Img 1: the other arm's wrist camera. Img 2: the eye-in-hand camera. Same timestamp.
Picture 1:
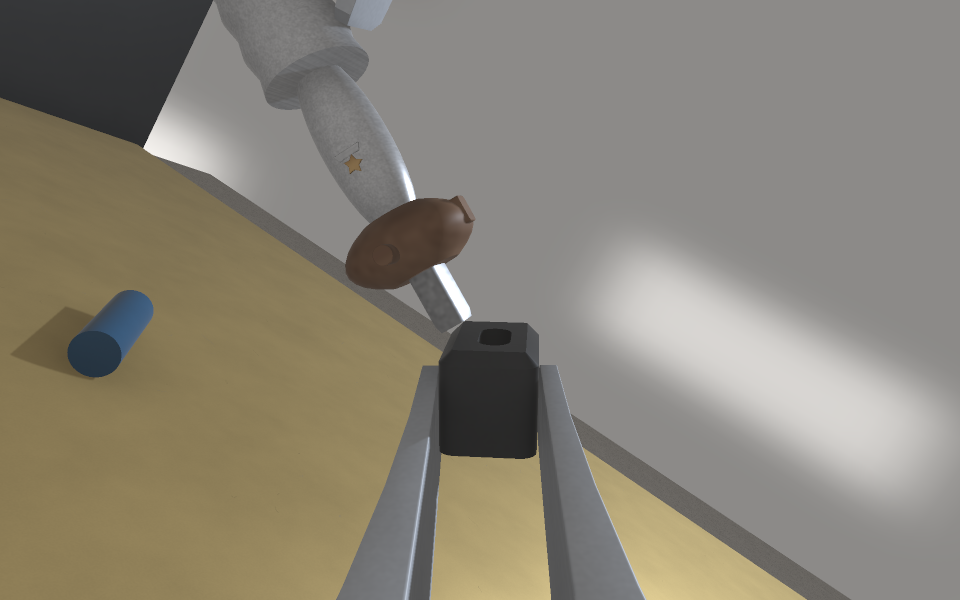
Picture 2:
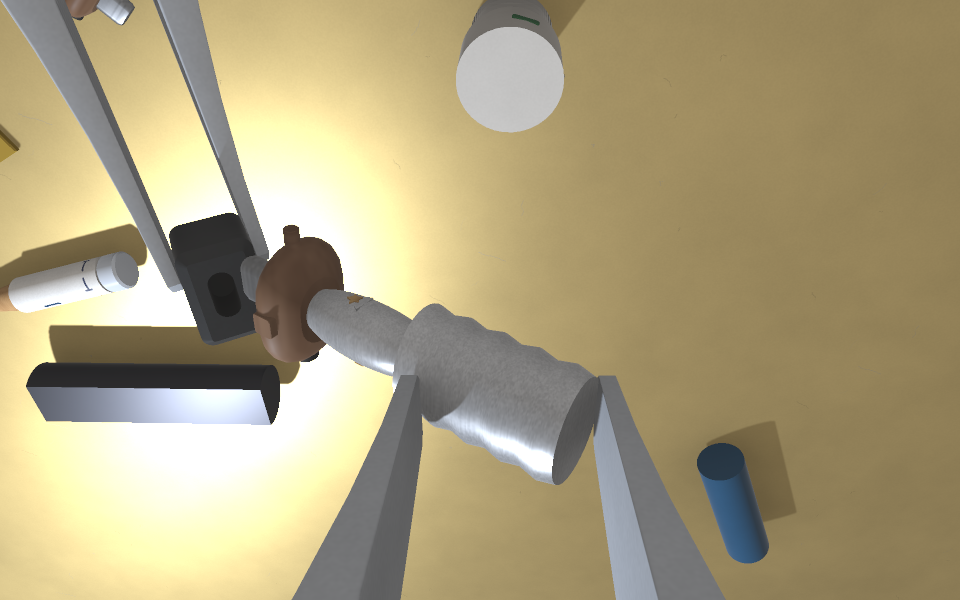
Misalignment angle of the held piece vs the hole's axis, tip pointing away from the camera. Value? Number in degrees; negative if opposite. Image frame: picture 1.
-12
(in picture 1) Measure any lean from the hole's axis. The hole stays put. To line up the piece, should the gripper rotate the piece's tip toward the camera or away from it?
Rotate the tip 12° away from the camera.
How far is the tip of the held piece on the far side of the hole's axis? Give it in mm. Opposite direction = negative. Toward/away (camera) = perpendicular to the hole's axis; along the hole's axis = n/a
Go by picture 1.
-3.5
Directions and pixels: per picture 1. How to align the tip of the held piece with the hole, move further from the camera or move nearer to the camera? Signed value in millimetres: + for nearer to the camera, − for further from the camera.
-3.5
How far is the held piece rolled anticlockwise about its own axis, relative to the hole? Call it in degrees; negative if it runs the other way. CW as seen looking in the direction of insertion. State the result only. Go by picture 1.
-6
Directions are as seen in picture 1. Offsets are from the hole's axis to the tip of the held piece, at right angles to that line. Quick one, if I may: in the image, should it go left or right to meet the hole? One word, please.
right
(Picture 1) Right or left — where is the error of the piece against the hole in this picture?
Left
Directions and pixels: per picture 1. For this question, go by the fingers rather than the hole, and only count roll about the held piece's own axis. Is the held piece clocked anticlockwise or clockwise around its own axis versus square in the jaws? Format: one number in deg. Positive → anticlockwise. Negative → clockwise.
-8
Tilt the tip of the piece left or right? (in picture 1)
Left
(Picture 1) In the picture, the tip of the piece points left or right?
right
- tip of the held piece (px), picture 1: [456, 324]
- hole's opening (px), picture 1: [495, 336]
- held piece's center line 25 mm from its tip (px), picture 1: [376, 182]
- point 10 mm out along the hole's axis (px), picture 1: [495, 274]
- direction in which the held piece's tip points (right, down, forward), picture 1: [0.49, 0.87, 0.01]
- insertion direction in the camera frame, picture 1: [-0.01, 0.98, 0.22]
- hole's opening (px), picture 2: [224, 295]
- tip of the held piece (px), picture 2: [250, 276]
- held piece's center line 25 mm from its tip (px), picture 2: [344, 321]
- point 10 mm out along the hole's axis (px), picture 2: [232, 318]
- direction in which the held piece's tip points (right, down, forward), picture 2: [-0.83, -0.35, 0.44]
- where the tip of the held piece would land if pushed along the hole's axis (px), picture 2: [247, 270]
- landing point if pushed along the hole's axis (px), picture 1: [456, 342]
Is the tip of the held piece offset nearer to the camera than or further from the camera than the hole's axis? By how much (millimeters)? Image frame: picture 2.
3.8 mm nearer
